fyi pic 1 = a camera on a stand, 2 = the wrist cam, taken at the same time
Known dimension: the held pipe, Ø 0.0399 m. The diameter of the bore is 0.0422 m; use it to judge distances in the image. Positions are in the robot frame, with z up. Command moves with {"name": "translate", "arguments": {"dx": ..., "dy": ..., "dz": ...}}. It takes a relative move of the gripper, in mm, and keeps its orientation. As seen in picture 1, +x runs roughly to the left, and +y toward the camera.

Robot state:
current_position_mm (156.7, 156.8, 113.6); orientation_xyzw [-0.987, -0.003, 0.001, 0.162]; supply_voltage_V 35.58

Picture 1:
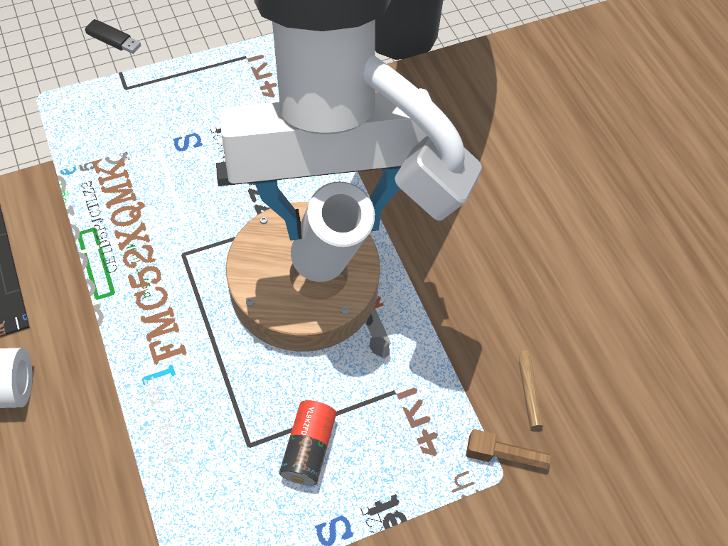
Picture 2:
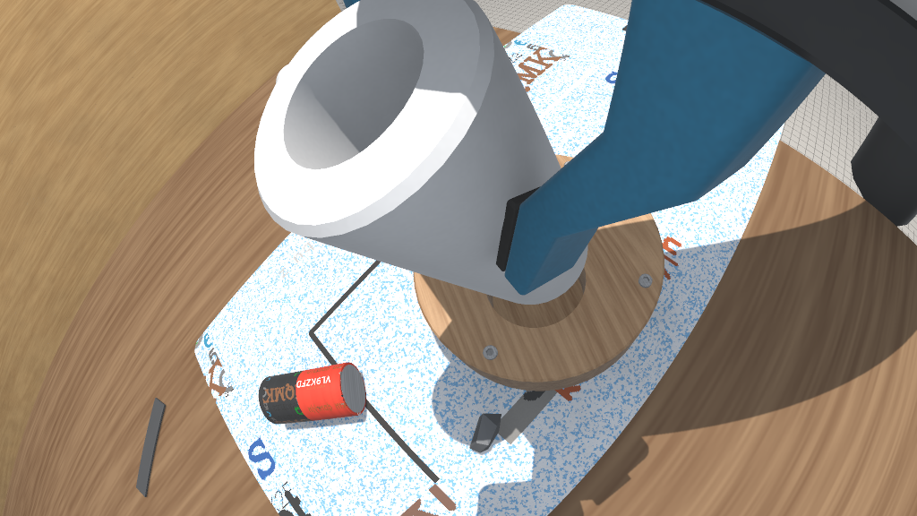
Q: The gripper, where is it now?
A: (156.7, 156.8, 113.6)
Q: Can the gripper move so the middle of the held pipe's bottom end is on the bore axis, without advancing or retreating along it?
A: {"name": "translate", "arguments": {"dx": 0.6, "dy": -0.1, "dz": 0.0}}
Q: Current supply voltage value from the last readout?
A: 35.58 V
